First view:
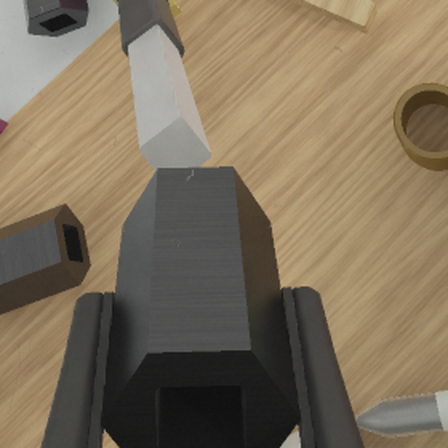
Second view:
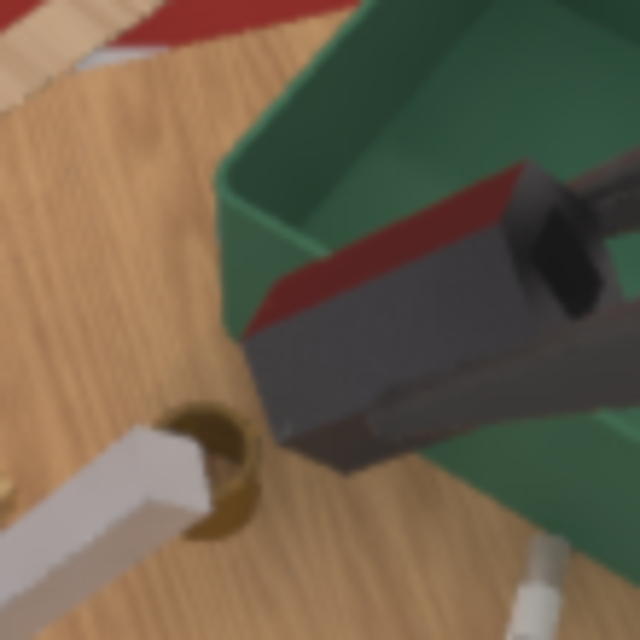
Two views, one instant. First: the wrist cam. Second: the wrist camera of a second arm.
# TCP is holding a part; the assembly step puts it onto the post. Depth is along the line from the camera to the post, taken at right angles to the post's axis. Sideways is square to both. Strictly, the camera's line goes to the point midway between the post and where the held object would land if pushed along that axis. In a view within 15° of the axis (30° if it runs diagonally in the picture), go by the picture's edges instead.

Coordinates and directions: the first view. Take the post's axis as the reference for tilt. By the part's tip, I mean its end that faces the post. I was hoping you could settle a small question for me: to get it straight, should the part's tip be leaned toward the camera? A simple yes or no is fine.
No
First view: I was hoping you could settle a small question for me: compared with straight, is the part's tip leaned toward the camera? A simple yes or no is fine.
Yes
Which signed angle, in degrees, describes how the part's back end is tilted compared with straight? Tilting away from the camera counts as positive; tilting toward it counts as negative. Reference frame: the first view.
+8°
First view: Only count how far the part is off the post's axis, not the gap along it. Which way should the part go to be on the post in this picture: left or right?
left
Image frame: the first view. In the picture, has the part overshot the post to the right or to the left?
It has overshot to the right.
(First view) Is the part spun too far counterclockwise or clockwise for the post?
Clockwise
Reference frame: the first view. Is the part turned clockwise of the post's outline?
Yes.
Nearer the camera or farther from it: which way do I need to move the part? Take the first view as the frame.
Nearer the camera.
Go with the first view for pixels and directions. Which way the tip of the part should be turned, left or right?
It should be turned to the left.
